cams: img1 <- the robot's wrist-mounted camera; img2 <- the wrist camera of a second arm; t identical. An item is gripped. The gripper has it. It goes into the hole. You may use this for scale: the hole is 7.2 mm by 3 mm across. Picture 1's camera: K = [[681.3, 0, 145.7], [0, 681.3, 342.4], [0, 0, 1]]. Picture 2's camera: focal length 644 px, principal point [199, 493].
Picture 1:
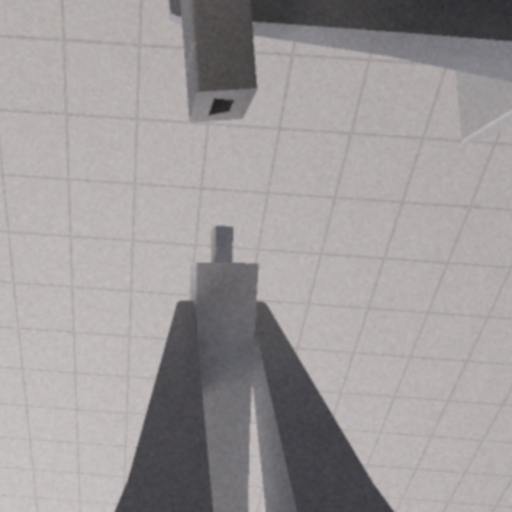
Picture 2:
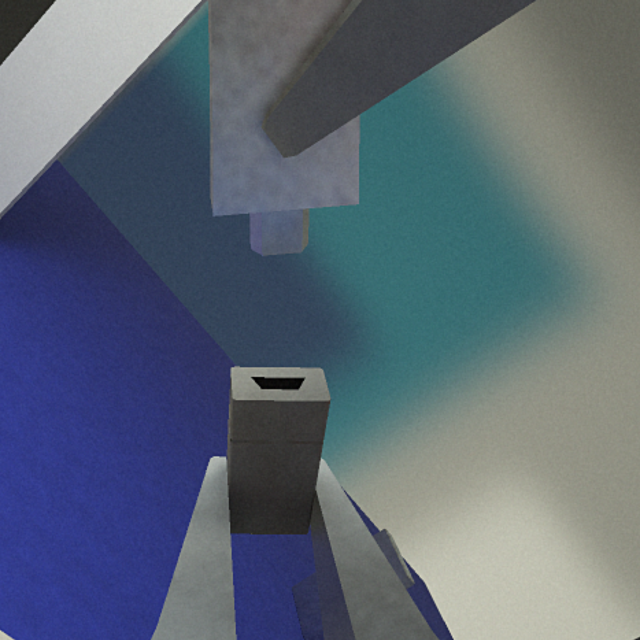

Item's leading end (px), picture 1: [222, 227]
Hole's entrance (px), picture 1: [221, 106]
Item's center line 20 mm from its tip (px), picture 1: [219, 366]
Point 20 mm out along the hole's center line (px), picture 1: [231, 248]
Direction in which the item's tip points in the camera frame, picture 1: [0.01, -1.00, -0.08]
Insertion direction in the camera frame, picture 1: [-0.07, -1.00, 0.00]
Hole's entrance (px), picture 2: [279, 383]
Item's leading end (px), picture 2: [280, 250]
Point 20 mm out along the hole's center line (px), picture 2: [295, 225]
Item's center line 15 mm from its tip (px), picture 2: [281, 96]
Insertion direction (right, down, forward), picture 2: [-0.01, 0.75, 0.66]
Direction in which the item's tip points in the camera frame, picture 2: [0.07, 0.80, 0.59]
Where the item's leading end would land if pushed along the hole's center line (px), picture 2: [269, 379]
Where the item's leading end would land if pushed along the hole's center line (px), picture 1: [213, 110]
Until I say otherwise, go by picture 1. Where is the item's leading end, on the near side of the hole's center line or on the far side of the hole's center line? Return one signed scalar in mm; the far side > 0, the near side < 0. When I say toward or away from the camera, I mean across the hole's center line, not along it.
1.1
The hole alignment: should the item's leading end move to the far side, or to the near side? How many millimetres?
1.1 mm to the near side
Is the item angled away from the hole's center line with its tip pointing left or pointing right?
Right
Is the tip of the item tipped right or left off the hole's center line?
Right
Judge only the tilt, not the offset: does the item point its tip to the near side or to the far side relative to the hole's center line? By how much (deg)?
4° to the near side
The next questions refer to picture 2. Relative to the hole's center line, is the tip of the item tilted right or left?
Right
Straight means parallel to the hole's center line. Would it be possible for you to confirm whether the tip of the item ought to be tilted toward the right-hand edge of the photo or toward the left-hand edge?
It ought to be tilted toward the left-hand edge.
